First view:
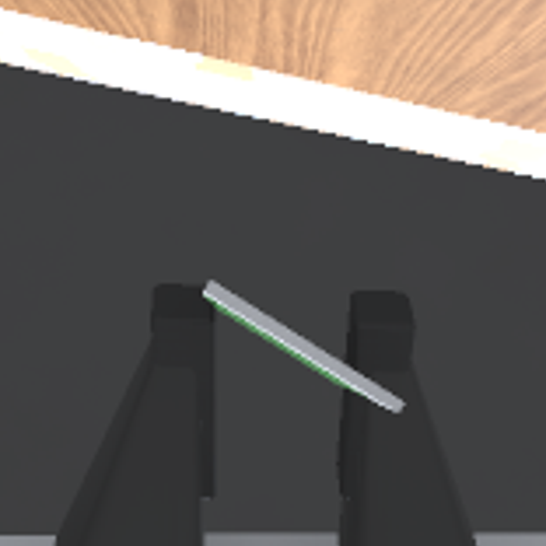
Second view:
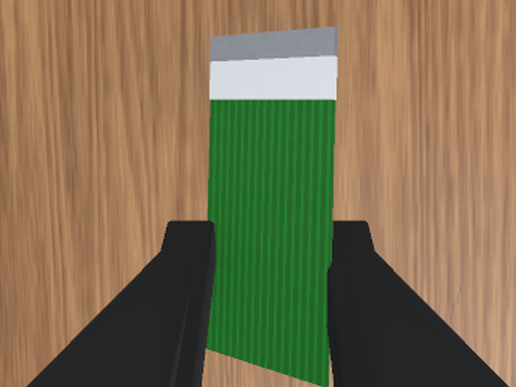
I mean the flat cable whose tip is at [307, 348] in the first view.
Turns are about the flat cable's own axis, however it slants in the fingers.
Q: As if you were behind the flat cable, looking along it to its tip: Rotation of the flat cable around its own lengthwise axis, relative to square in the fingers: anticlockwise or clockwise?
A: anticlockwise

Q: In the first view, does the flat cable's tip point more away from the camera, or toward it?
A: toward
